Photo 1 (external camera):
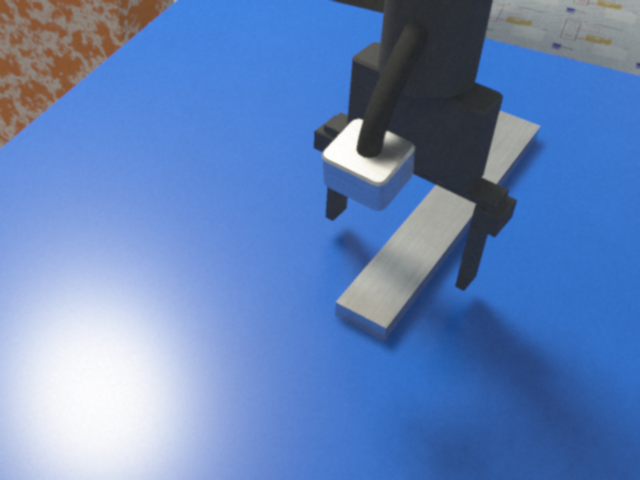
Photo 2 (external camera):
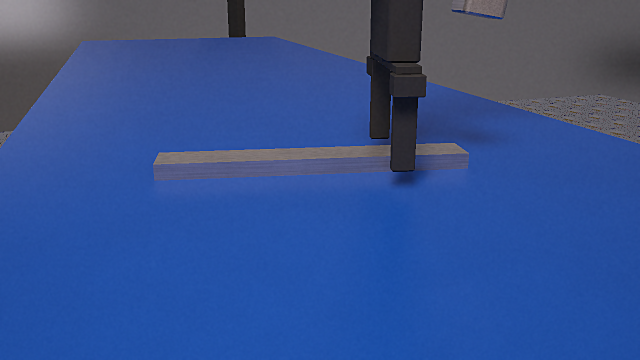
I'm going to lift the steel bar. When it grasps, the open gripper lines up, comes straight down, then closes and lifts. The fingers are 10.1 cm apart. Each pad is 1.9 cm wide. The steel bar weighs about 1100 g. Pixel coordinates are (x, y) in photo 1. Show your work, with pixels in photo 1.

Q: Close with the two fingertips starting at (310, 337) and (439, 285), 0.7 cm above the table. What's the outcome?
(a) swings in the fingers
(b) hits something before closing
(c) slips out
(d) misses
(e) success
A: Way in: clear.
The fingers overlap it by 0.7 cm from their tips.
They meet a corner or a slope.
That's too steep for friction to hold.
Answer: c
